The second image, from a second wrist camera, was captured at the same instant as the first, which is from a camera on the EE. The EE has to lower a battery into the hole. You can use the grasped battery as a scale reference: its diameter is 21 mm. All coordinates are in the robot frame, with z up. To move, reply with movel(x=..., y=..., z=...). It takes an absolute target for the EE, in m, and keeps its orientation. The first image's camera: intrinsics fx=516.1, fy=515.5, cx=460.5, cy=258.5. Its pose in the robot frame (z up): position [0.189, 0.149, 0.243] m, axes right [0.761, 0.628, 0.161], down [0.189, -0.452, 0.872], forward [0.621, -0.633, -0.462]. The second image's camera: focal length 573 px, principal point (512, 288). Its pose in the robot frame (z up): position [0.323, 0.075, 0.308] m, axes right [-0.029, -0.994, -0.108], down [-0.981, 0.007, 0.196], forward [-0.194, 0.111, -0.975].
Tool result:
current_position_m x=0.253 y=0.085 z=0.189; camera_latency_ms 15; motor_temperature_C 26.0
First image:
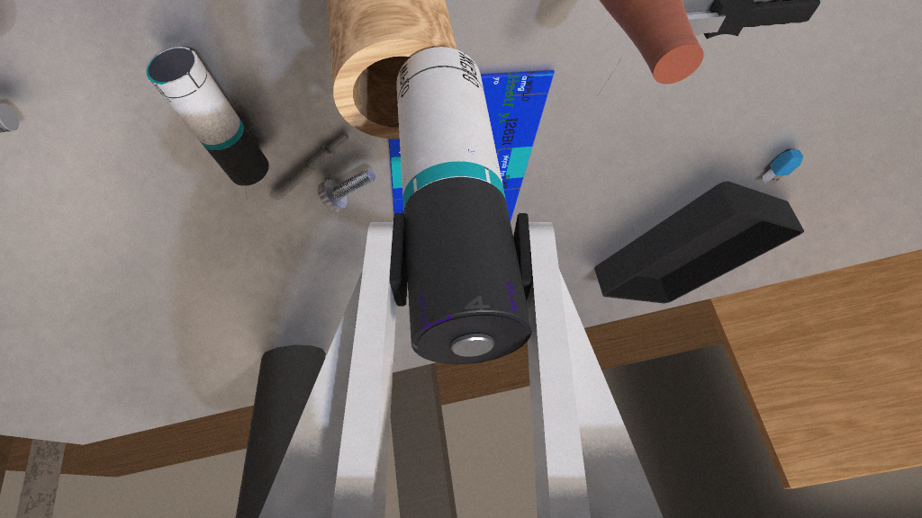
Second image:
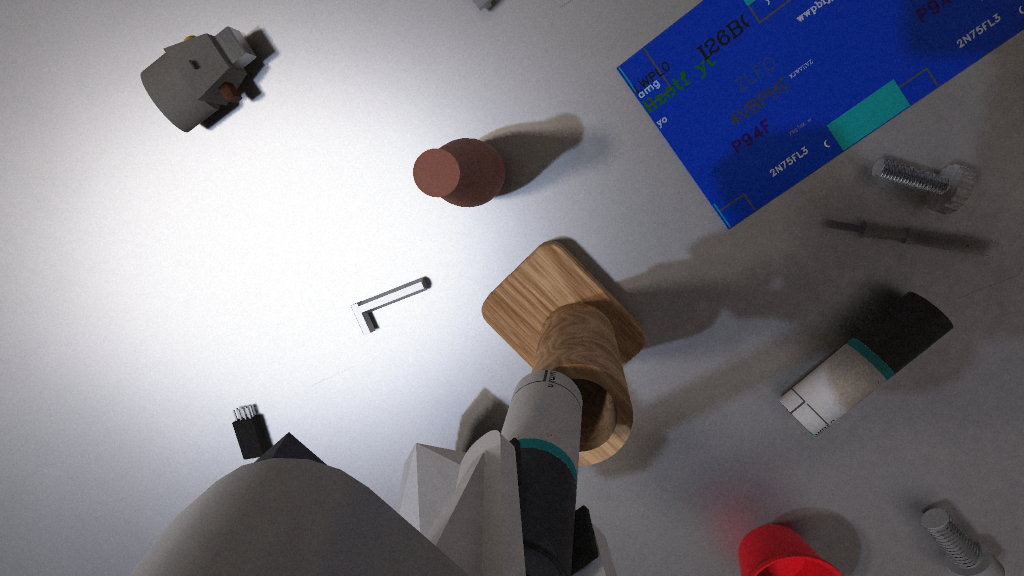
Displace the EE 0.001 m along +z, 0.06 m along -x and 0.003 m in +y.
movel(x=0.193, y=0.088, z=0.190)
